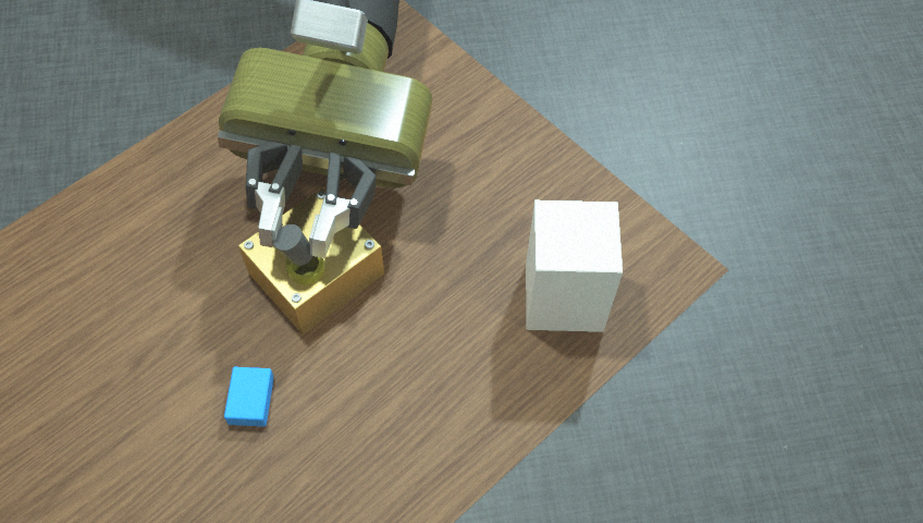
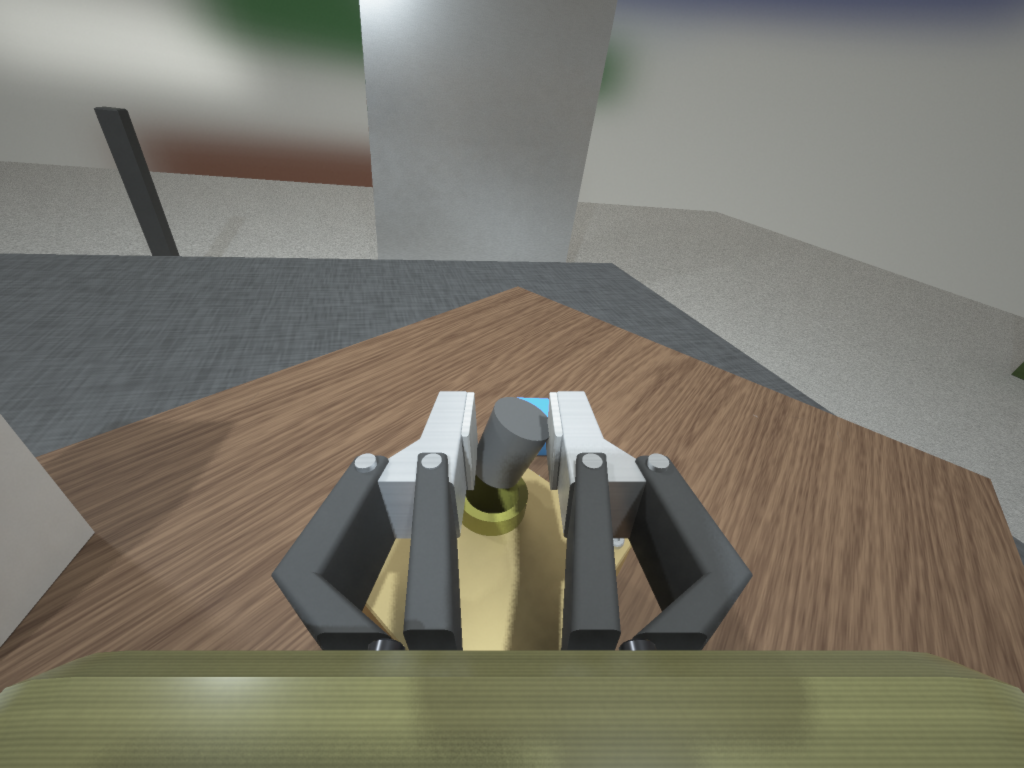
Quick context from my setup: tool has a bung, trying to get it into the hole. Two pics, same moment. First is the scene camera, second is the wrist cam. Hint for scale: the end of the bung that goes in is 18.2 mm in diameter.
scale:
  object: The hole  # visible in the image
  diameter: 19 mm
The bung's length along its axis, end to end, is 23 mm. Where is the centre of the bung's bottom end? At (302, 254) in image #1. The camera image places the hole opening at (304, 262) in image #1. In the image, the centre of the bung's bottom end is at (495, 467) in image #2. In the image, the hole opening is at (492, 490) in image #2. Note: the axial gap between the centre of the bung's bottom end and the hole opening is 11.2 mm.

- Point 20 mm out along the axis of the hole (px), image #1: (300, 247)
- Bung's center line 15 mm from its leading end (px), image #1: (292, 243)
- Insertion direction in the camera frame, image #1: [0.00, 0.50, 0.87]
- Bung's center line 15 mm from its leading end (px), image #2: (513, 435)
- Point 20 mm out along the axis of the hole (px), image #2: (498, 448)
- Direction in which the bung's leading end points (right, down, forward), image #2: [-0.39, 0.78, 0.49]
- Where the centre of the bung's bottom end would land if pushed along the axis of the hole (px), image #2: (492, 490)
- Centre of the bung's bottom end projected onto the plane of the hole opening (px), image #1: (304, 262)
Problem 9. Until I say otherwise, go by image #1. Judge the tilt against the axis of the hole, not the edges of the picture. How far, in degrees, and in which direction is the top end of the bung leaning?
16° to the left
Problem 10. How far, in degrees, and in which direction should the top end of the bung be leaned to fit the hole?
16° to the right
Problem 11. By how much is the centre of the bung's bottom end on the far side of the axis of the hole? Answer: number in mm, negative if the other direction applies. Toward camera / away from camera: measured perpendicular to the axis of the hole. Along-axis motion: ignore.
0.0
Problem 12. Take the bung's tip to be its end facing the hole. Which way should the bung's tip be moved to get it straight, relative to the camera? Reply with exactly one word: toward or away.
away
